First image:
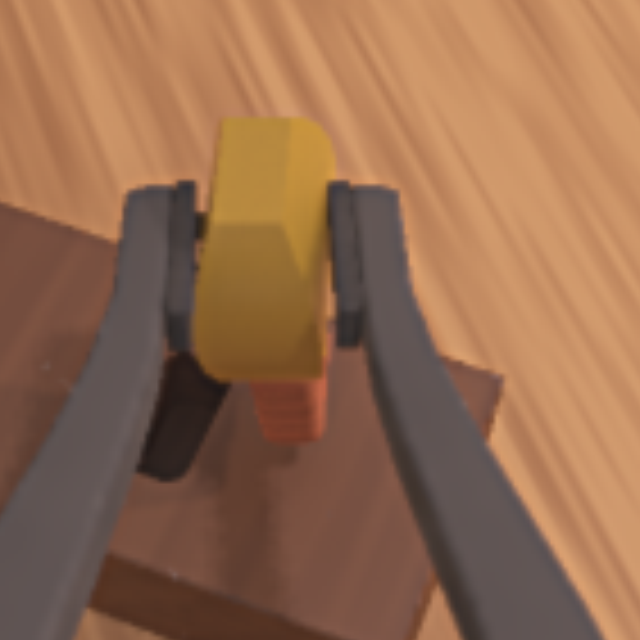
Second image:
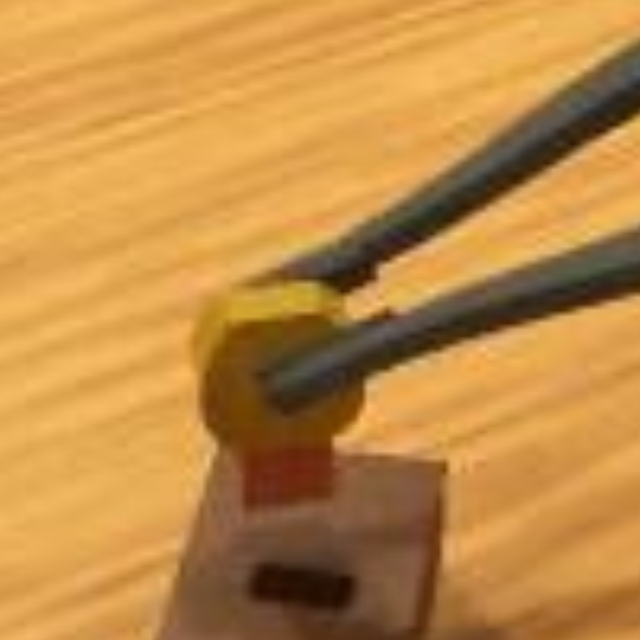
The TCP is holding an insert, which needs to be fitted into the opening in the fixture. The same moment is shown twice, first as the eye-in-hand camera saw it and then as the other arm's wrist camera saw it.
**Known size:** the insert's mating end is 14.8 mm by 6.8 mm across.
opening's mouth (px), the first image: (175, 415)
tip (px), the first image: (297, 388)
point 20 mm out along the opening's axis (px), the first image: (165, 325)
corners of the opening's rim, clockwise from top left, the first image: (171, 346), (239, 370), (179, 488), (109, 462)
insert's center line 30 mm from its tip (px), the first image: (263, 222)
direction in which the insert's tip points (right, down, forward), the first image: [0.06, 0.60, 0.80]
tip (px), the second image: (286, 490)
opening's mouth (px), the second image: (302, 586)
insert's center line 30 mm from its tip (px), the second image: (275, 345)
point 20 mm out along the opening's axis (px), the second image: (300, 484)
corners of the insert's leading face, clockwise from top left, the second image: (239, 481), (328, 469), (334, 499), (244, 512)
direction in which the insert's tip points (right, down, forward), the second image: [0.01, 0.54, 0.84]
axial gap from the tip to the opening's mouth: 7.6 mm
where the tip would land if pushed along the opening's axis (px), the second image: (287, 527)
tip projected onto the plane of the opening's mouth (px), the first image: (296, 420)

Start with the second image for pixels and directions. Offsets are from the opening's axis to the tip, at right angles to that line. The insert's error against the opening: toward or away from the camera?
Away

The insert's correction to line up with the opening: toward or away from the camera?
Toward

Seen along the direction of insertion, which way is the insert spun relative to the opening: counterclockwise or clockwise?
It's spun counterclockwise.

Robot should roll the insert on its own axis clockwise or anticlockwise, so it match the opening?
clockwise

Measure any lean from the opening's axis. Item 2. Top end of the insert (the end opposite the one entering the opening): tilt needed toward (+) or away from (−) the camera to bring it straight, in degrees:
-8°

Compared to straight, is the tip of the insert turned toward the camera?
No

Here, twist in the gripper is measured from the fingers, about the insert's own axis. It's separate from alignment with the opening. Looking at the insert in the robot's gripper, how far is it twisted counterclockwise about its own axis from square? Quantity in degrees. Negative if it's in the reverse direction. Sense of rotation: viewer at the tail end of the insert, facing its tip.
-5
